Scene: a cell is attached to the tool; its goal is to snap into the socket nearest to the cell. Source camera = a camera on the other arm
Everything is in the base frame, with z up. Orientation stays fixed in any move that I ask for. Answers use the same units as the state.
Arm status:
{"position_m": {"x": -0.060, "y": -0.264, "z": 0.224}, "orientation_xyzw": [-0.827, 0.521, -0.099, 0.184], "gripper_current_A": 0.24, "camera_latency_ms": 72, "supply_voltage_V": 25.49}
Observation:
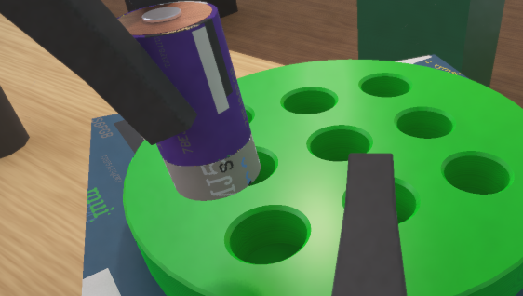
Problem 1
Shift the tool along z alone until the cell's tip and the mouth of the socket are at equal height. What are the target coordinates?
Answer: {"x": -0.060, "y": -0.264, "z": 0.188}
